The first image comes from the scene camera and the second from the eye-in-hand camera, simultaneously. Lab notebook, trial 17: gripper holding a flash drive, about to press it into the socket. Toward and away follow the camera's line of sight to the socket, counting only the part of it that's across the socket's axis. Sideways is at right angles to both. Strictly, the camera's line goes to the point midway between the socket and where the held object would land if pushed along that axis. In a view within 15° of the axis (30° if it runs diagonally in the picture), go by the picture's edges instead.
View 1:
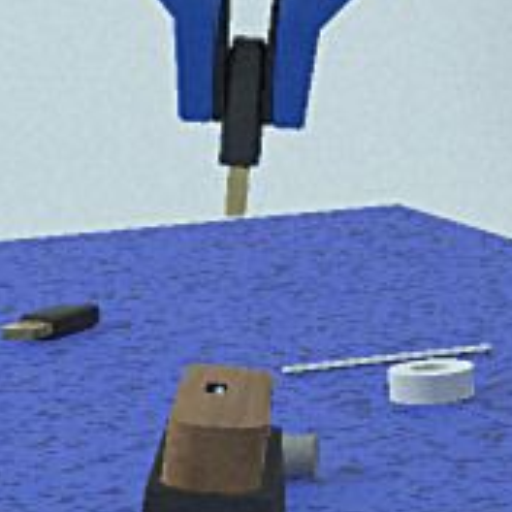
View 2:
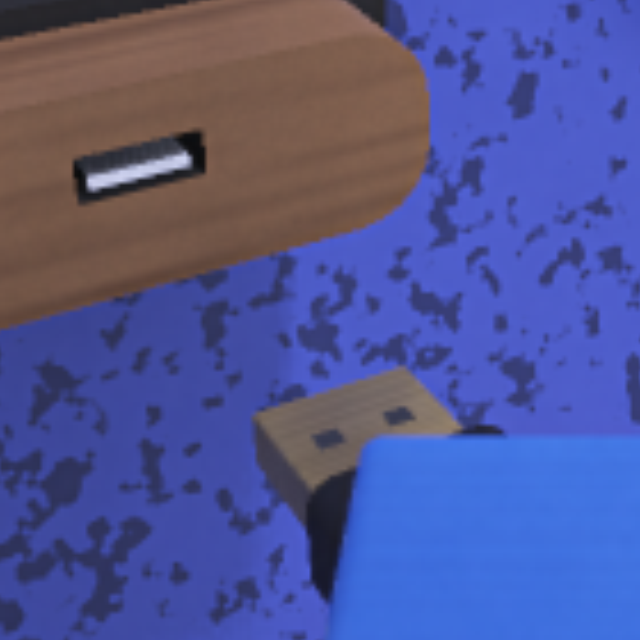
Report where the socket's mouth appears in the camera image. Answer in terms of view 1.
[216, 387]
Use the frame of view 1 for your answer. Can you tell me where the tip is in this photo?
[235, 213]
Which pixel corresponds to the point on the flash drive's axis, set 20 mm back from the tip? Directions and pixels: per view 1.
[242, 130]
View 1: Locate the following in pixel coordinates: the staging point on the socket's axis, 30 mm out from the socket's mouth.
[230, 265]
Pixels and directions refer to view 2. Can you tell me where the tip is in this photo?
[331, 413]
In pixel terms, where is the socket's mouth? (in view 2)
[141, 166]
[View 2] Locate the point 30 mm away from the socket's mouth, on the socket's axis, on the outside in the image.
[273, 324]
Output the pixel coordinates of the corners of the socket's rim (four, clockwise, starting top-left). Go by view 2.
[71, 159], [202, 128], [207, 173], [78, 206]
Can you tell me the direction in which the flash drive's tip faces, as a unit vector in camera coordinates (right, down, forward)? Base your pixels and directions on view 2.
[-0.52, -0.39, 0.76]
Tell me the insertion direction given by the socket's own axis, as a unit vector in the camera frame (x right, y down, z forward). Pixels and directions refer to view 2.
[-0.52, -0.42, 0.74]
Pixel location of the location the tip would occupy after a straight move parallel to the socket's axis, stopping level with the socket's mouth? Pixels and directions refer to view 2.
[130, 168]
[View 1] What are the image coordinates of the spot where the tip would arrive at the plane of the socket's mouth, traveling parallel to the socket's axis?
[215, 388]
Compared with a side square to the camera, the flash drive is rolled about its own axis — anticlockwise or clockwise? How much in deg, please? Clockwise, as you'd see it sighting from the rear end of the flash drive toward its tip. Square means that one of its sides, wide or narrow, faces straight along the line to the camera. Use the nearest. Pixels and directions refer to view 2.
28.6° clockwise
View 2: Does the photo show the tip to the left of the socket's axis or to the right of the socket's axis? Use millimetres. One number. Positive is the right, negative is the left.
-0.9
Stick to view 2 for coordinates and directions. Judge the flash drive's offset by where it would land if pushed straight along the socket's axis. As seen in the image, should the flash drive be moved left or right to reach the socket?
Right
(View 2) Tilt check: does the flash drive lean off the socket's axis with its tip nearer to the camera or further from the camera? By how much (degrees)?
2.0° further
